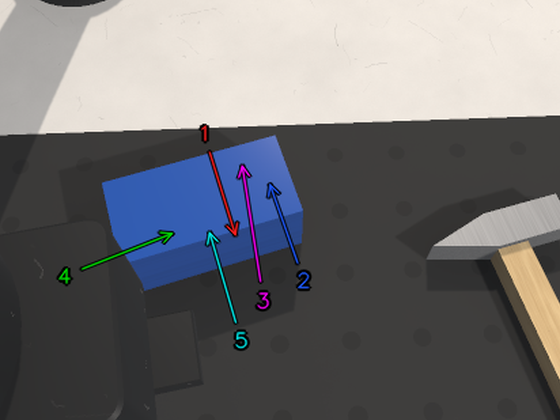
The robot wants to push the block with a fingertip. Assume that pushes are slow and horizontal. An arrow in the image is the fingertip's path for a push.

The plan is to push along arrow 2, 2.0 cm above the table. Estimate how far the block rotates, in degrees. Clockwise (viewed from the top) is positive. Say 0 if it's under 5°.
-36
